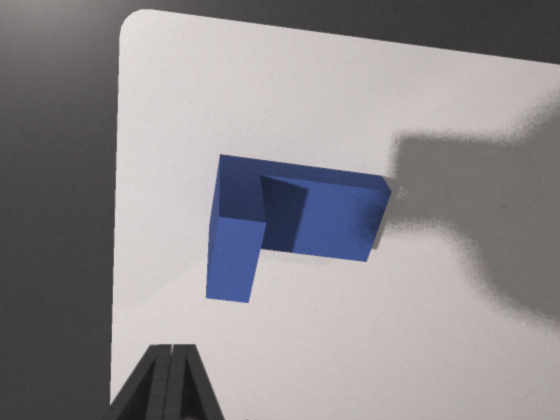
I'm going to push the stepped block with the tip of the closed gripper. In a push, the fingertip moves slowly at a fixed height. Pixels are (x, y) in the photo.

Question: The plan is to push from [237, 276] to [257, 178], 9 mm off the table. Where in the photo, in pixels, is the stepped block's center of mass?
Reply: [274, 217]

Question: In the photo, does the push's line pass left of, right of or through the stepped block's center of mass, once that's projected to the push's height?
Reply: Left of it

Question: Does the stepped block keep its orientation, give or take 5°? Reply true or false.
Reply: false
